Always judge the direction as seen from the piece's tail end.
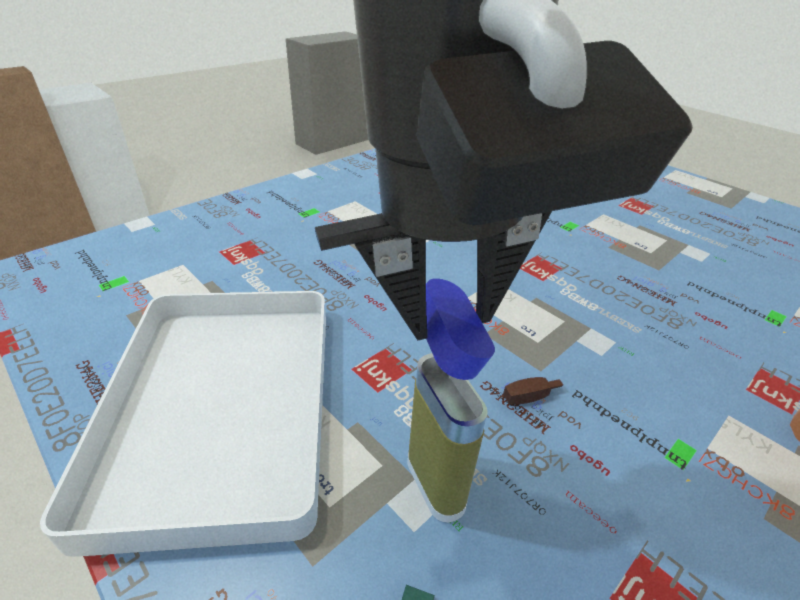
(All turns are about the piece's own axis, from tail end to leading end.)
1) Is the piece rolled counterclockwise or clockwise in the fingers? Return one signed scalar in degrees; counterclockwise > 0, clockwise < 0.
-1.2
